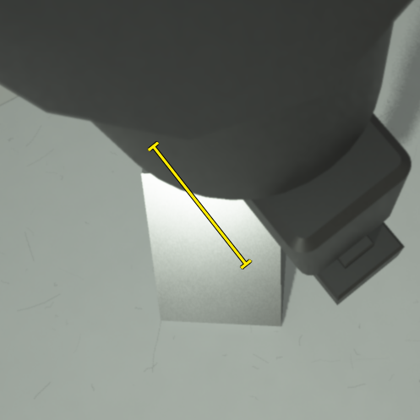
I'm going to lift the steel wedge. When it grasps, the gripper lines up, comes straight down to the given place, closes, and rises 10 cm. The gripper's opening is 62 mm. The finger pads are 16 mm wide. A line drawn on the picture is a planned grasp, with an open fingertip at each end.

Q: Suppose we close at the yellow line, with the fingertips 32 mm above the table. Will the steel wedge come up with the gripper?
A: No
